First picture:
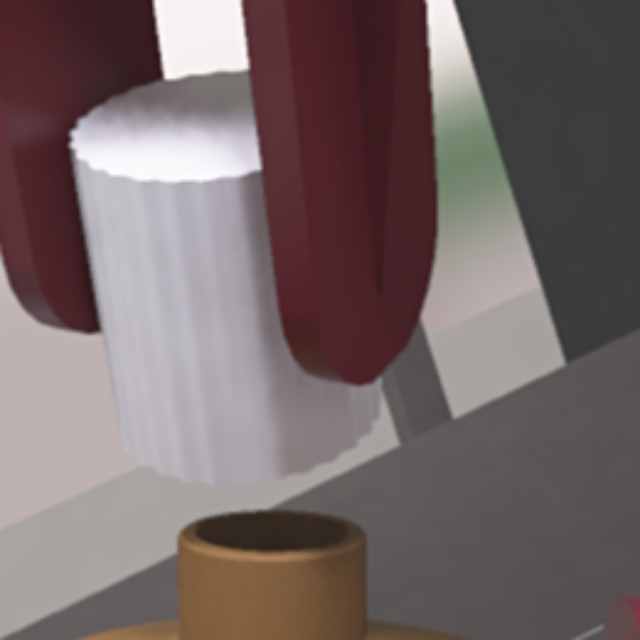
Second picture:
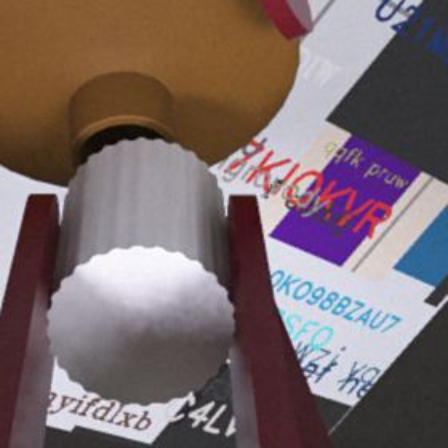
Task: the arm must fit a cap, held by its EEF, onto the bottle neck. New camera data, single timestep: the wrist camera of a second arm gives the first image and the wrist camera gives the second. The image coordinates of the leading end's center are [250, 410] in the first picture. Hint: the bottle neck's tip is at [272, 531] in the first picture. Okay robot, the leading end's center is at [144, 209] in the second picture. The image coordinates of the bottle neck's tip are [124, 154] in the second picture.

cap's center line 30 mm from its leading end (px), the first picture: [213, 122]
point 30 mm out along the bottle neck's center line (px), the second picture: [136, 311]
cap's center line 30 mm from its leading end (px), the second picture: [141, 327]
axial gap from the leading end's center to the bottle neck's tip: 11.6 mm
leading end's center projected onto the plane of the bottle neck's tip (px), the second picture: [139, 154]
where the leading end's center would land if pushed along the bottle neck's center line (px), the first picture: [250, 528]
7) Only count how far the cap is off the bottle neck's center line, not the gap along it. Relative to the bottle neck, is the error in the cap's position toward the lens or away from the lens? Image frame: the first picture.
Away from the lens
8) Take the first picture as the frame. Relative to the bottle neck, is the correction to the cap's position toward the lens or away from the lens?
Toward the lens
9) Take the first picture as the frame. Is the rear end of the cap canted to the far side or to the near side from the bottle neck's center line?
near side
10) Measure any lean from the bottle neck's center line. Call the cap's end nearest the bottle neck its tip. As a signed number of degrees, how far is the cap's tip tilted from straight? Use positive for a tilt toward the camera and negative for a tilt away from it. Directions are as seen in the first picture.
-20.7°
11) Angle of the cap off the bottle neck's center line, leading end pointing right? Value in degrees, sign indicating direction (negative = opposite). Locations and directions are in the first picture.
+6.3
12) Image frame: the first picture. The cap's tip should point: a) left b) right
a
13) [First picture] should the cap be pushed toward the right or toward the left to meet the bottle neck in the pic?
toward the right
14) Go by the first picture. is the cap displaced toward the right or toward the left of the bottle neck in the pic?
toward the left
